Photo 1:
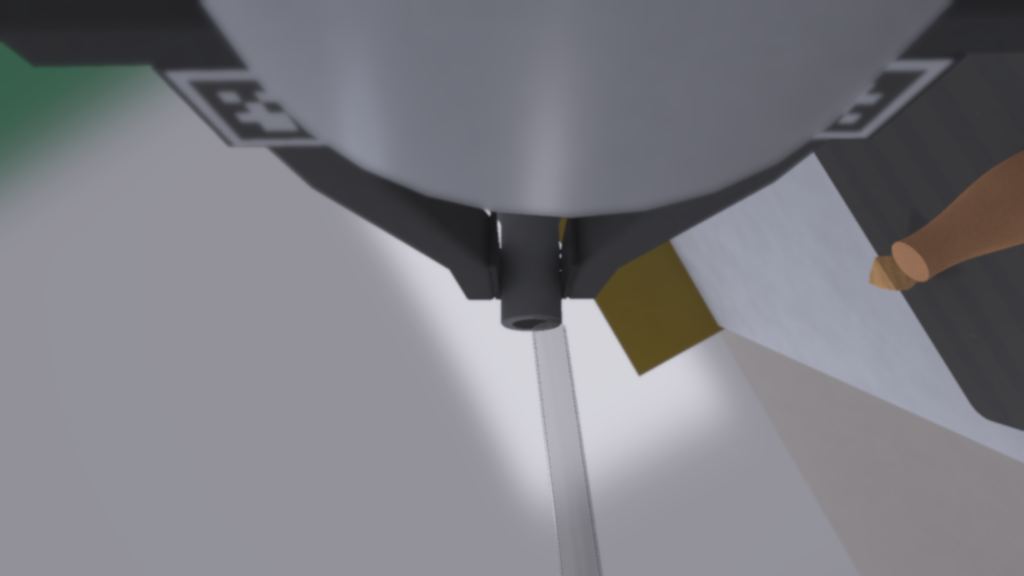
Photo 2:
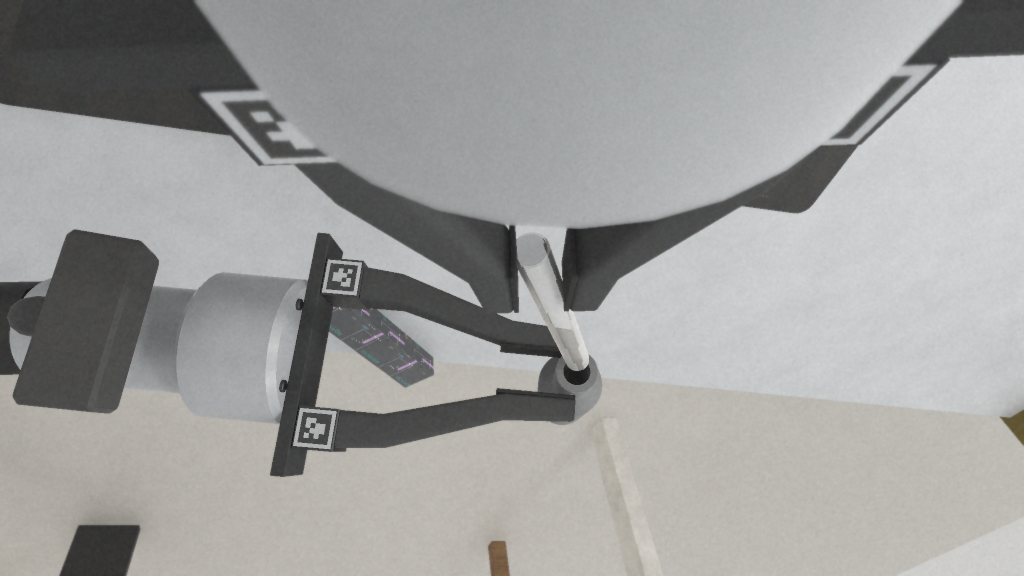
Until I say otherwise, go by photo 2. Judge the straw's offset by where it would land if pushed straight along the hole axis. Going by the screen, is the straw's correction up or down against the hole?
The correction is down on the screen.
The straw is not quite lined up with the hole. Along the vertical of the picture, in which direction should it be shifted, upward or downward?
Downward
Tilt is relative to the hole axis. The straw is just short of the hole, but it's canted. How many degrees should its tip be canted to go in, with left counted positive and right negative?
+10.4°
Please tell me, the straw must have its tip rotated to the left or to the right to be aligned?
To the left.
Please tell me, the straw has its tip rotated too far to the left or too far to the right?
Too far to the right.
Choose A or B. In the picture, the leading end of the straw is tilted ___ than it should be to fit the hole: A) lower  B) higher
A
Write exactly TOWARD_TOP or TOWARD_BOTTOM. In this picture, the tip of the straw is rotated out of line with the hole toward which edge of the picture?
TOWARD_BOTTOM
